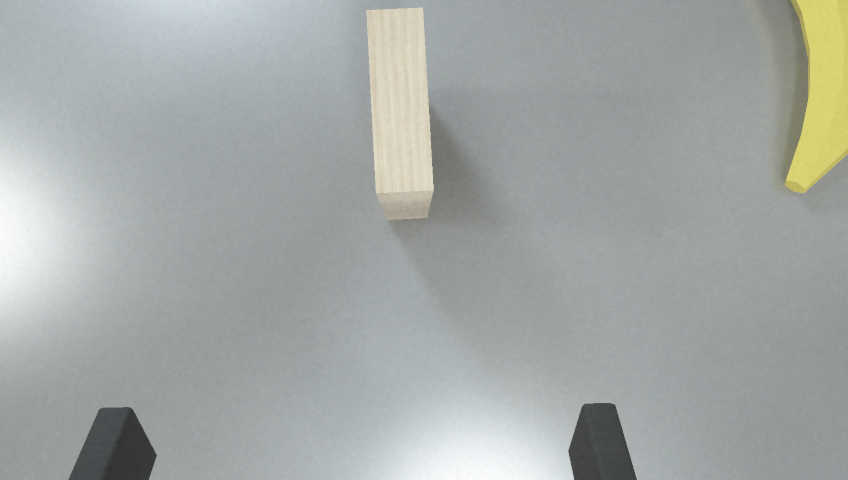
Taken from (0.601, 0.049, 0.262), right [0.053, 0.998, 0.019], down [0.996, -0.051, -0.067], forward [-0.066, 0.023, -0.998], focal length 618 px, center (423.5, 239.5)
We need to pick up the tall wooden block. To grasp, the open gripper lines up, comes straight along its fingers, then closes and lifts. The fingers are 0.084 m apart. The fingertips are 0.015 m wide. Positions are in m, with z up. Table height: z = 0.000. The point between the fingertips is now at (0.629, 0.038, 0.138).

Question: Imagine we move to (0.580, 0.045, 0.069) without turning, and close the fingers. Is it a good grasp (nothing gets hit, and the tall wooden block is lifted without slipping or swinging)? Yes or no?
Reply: No
